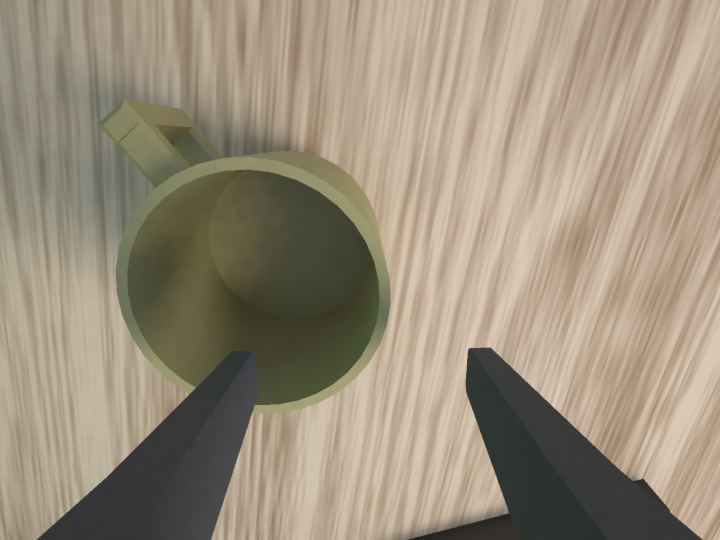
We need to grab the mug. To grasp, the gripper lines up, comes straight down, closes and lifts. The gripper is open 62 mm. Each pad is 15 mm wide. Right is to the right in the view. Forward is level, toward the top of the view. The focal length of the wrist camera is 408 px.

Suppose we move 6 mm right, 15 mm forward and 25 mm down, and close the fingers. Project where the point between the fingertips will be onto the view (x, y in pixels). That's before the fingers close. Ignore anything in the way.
[377, 293]

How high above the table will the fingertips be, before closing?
66 mm

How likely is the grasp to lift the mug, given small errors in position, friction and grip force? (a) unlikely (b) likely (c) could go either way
b
